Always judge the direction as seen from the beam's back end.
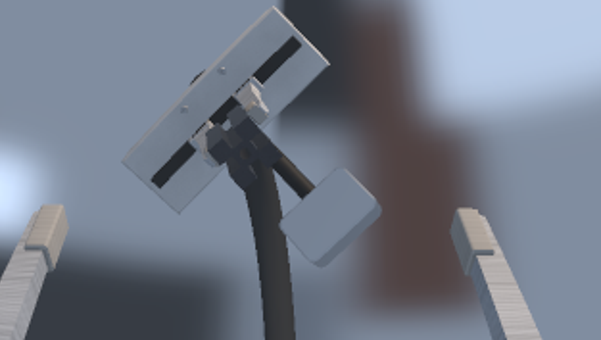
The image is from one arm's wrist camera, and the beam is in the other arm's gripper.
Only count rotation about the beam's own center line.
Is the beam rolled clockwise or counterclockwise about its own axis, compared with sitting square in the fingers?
Counterclockwise
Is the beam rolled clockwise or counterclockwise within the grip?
Counterclockwise
